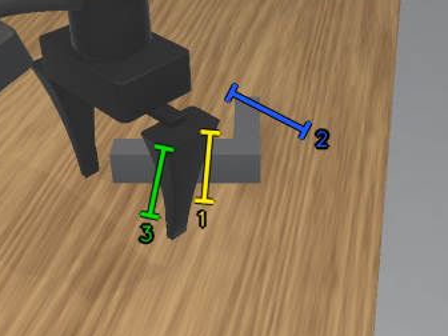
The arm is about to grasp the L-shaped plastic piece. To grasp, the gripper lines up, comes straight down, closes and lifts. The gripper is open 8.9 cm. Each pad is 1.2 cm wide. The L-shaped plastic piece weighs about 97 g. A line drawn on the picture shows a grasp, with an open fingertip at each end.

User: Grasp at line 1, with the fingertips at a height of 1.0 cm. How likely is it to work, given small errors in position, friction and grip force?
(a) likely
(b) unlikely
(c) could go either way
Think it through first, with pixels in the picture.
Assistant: Open fingertips: (204, 201) and (210, 132)
Way in: clear.
The fingers overlap it by 1.8 cm from their tips.
Width at the pads: 2.1 cm
Once gripped, the pads press on it head-on.
Weight: about 97 g
Center of mass: (208, 149), 1.5 cm horizontally from the middle of where it's gripped
The pads can hold that.
Answer: a
